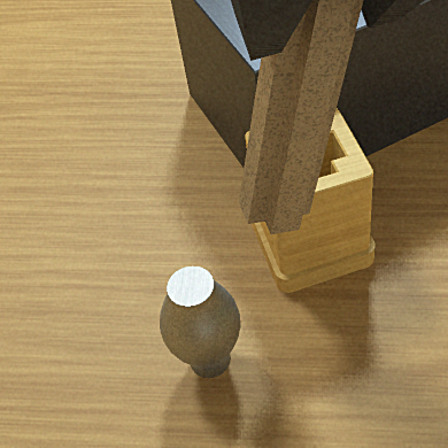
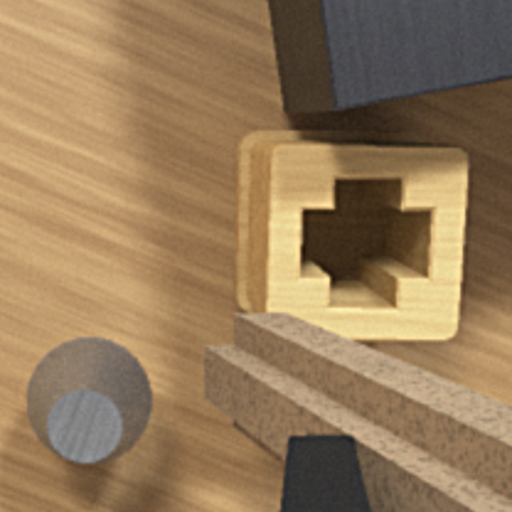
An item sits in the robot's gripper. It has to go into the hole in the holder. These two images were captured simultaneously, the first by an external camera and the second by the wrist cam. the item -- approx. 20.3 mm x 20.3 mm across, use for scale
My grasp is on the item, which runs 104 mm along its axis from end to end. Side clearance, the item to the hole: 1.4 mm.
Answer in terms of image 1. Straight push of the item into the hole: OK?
Not yet. Swing the item's rear end 12° to the left and 4° toward the viewer, pivoting on its tip. Shift the item 12.0 mm to the right and 26.4 mm away from the viewer. Then push it straight in.

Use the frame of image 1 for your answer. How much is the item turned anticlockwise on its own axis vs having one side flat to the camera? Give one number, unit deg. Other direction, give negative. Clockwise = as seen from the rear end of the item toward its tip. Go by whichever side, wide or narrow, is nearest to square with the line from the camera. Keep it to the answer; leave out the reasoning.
28
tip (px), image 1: [274, 208]
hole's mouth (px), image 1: [307, 152]
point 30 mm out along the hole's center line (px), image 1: [304, 86]
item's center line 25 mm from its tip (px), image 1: [286, 149]
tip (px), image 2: [258, 369]
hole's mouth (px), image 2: [366, 244]
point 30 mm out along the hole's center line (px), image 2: [401, 264]
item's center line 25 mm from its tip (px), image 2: [307, 398]
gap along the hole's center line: 4.5 mm
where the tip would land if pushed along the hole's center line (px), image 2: [256, 364]
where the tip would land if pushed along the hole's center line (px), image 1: [275, 216]

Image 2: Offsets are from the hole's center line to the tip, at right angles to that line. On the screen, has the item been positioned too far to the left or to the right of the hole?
It has been positioned too far to the left.
